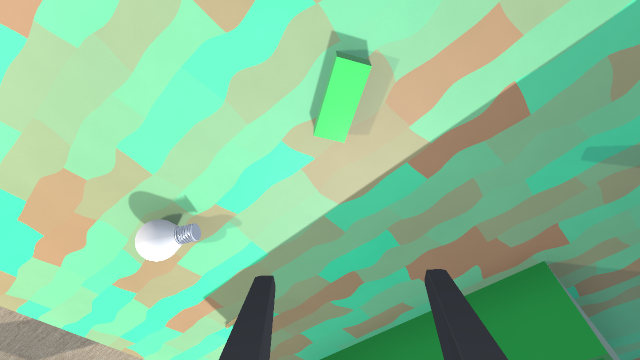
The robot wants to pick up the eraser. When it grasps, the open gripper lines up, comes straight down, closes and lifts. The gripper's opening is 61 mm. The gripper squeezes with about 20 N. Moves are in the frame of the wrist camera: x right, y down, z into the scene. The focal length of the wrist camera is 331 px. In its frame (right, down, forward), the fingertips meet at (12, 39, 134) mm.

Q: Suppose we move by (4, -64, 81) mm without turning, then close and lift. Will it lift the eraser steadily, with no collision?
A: No.

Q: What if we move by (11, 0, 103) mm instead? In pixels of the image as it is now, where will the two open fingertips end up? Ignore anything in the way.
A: (309, 236) and (394, 233)

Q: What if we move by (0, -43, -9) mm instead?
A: (271, 174) and (433, 167)
